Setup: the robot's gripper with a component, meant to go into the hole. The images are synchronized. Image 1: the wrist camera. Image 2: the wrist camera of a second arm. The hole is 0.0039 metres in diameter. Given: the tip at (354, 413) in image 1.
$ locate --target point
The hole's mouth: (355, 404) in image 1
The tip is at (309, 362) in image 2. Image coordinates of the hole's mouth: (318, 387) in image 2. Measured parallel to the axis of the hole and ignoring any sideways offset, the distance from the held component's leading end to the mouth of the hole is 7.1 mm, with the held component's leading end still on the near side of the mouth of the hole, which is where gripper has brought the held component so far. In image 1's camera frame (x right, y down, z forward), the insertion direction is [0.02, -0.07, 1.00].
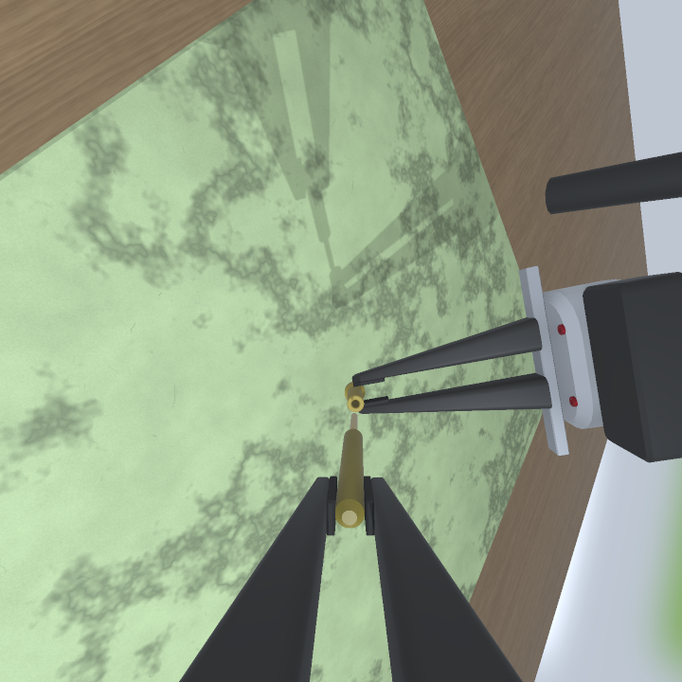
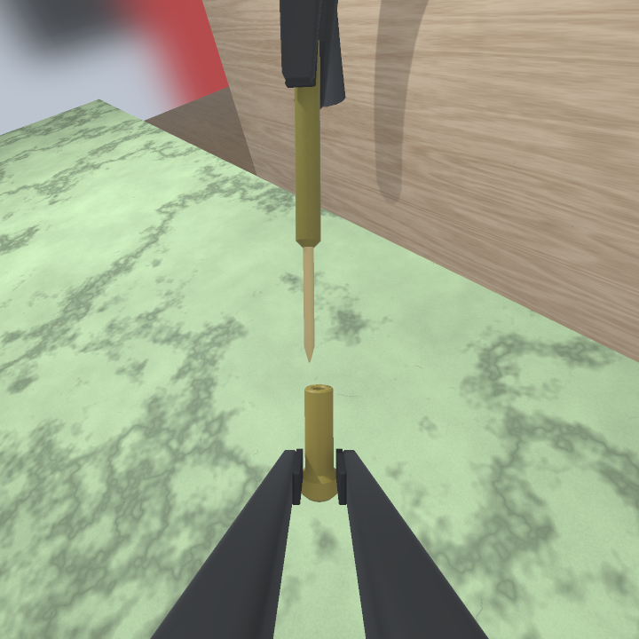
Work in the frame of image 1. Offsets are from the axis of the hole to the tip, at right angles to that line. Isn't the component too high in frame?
No
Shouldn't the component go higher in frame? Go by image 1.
Yes
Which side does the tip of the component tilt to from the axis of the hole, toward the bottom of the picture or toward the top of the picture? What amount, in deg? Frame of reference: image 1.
0 degrees
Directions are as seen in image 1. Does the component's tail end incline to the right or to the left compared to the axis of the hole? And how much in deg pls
left, 1 degree
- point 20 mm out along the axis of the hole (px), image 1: (356, 414)
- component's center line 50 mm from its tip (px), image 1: (352, 452)
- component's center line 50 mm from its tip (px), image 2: (307, 186)
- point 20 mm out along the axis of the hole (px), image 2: (318, 318)
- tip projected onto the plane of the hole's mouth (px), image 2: (309, 386)
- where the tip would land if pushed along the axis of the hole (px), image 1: (354, 409)
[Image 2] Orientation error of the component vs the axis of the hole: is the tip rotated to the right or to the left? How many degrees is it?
0 degrees
